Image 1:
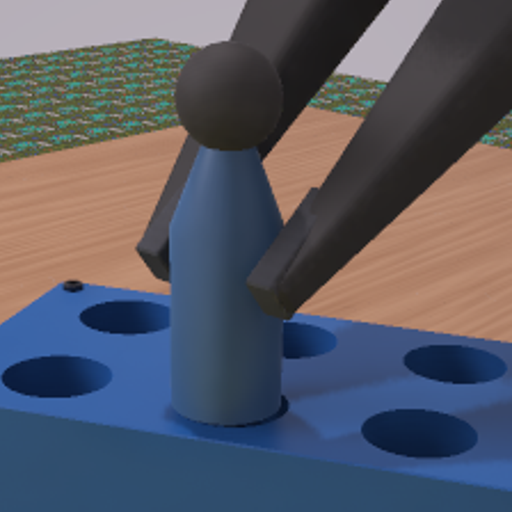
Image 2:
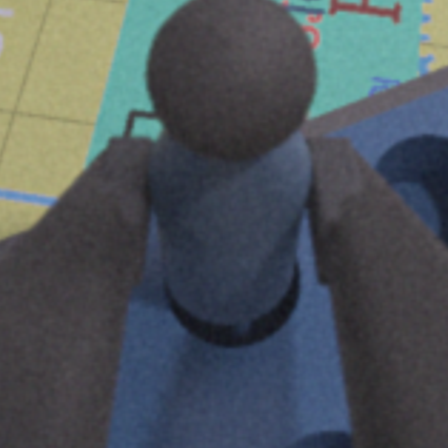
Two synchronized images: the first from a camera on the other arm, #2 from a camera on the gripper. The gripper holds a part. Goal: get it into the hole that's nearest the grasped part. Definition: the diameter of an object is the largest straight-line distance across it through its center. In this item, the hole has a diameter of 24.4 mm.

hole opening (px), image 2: [232, 278]
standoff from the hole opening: 1.0 mm
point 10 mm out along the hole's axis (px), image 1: [233, 360]
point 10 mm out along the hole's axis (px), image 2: [232, 259]
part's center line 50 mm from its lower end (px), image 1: [228, 171]
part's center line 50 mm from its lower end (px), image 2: [230, 130]

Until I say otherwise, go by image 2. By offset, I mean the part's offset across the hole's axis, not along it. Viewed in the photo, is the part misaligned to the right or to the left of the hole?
Left

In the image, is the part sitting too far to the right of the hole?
No
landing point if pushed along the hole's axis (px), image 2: [228, 262]
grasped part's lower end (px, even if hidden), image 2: [228, 260]
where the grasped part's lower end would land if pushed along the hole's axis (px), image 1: [225, 408]

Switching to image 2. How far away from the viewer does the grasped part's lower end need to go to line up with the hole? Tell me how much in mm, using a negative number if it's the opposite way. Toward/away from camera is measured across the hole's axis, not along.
-3.0

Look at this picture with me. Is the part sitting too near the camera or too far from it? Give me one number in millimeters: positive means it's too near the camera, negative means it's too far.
-3.0 mm
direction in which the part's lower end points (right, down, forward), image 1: [-0.03, 0.90, 0.43]
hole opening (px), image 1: [232, 403]
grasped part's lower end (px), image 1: [226, 404]
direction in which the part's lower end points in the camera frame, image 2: [-0.01, 0.52, 0.85]
